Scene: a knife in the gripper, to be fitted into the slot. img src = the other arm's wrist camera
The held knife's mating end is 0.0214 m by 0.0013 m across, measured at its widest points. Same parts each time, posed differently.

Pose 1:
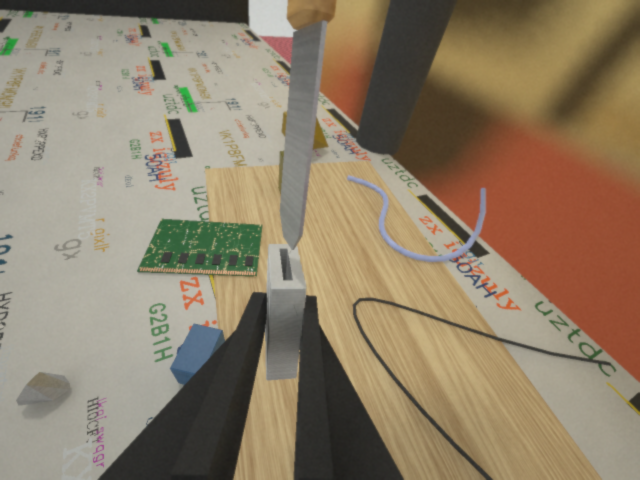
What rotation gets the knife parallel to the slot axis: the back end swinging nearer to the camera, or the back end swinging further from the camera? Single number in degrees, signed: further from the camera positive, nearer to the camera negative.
0
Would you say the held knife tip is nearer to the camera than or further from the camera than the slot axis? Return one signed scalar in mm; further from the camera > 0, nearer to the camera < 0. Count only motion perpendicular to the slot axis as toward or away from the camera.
-3.6
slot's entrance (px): [285, 262]
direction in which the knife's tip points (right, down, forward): [-0.13, 0.89, 0.43]

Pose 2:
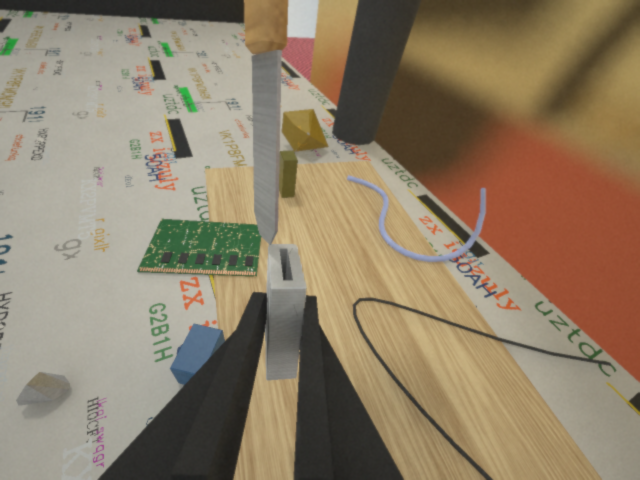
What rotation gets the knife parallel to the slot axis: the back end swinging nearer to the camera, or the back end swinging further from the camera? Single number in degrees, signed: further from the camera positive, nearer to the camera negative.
-1
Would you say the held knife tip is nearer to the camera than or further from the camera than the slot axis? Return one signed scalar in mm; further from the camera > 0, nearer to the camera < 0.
10.0
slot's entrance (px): [285, 262]
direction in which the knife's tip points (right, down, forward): [-0.08, 0.90, 0.42]

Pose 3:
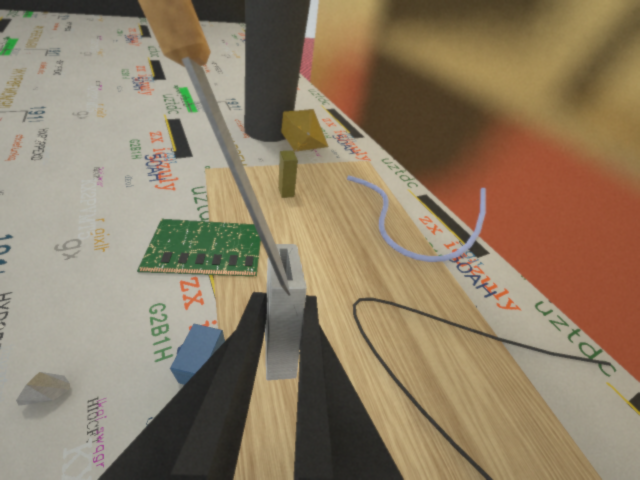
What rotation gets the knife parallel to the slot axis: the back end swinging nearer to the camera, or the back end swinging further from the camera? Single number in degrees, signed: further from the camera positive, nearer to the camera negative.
2
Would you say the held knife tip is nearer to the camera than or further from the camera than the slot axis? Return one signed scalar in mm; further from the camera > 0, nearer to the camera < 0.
-18.5
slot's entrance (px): [285, 262]
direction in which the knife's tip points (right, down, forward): [0.27, 0.84, 0.47]

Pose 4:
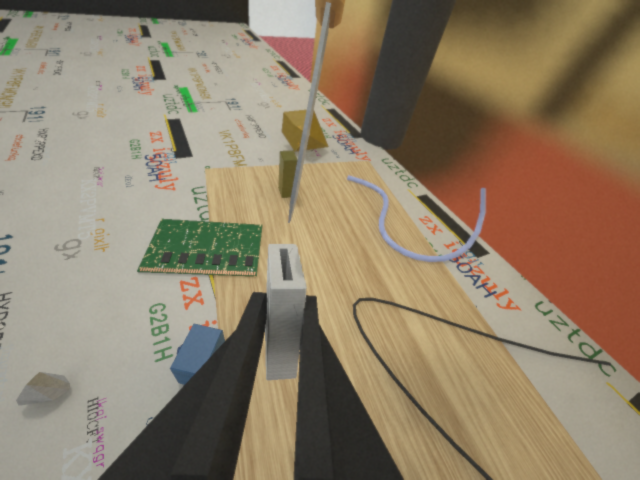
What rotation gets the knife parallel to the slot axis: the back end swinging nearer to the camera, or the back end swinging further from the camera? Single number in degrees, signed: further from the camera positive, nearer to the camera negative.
-7
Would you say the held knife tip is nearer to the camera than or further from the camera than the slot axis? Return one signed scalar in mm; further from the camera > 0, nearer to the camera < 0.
3.5
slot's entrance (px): [285, 262]
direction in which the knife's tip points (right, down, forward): [-0.21, 0.93, 0.30]

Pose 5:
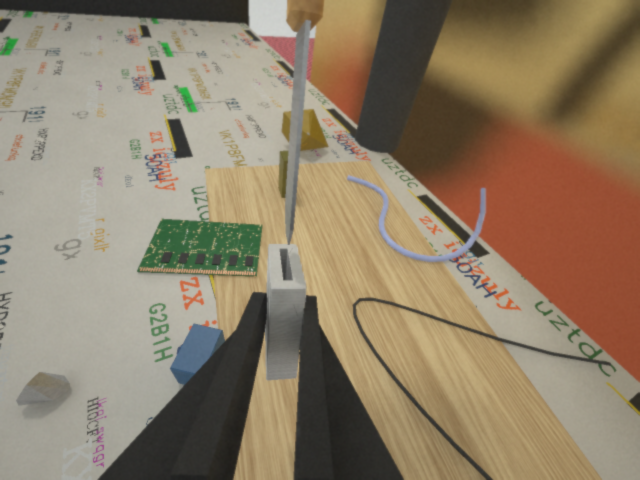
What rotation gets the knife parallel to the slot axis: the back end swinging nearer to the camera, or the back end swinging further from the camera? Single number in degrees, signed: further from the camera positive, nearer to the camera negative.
0
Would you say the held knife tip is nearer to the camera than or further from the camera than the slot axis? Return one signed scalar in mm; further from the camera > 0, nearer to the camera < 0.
0.0
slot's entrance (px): [285, 262]
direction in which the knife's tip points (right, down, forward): [-0.11, 0.89, 0.43]

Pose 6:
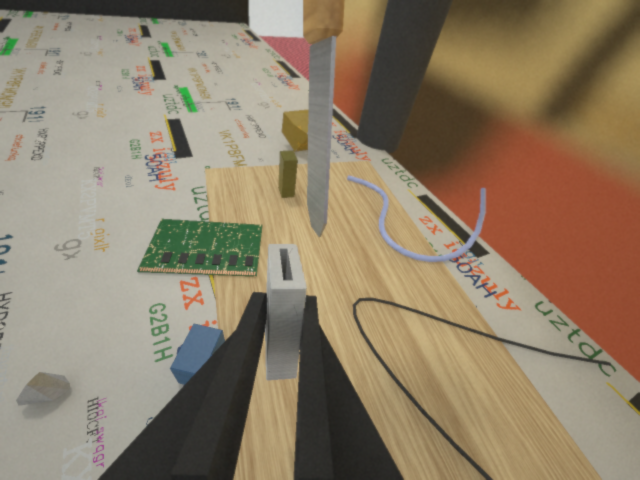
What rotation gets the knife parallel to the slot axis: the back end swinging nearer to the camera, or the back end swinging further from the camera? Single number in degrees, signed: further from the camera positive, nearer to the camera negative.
1
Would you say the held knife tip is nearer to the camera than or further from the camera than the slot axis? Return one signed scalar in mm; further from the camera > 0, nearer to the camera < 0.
10.3
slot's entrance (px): [285, 262]
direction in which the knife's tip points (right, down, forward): [-0.03, 0.90, 0.44]

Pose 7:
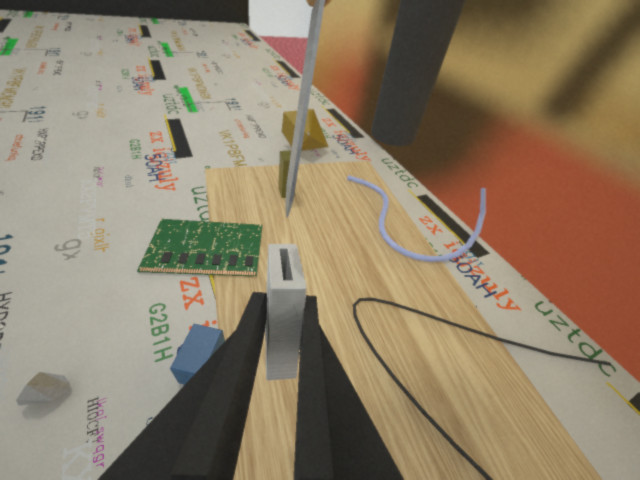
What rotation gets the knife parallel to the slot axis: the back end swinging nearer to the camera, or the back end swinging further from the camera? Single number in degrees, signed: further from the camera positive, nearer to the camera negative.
-1
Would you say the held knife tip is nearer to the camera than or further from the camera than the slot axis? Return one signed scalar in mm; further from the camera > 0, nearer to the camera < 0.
5.5
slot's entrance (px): [285, 262]
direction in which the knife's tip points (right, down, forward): [-0.19, 0.89, 0.41]

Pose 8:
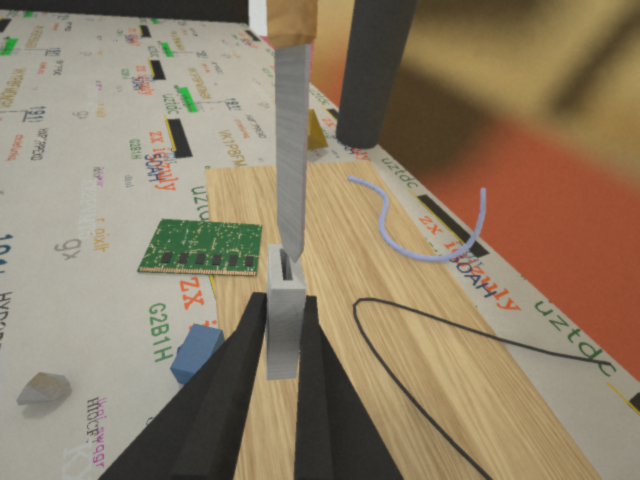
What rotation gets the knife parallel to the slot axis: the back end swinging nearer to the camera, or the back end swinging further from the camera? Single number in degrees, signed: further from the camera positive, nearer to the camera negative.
2
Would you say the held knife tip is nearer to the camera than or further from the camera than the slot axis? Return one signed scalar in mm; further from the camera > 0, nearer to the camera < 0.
-3.6
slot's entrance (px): [285, 262]
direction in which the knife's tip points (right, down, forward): [-0.05, 0.88, 0.47]
